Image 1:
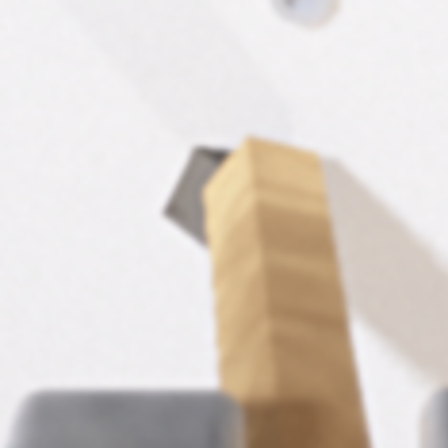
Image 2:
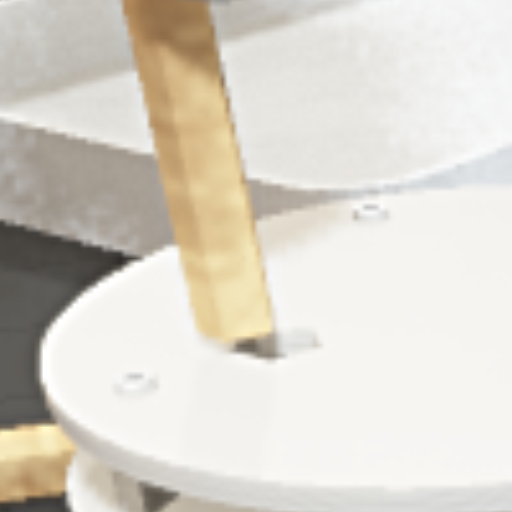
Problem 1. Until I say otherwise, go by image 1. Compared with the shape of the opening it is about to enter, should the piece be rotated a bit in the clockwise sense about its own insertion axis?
No
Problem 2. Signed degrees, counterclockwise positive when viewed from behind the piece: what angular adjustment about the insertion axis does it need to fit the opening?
+11
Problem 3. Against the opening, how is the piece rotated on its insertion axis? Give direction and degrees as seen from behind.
Clockwise 11°
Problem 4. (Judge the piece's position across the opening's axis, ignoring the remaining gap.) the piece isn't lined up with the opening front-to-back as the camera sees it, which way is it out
forward, toward the camera
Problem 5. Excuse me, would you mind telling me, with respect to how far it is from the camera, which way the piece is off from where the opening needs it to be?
Too near the camera
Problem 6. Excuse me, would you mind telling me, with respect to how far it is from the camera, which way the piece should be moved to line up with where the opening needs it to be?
Farther from the camera
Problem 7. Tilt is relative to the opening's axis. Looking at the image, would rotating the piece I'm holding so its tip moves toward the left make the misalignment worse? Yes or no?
Yes
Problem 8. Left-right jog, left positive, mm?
2.6 mm
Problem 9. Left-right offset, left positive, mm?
-2.6 mm
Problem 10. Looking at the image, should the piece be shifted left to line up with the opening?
Yes
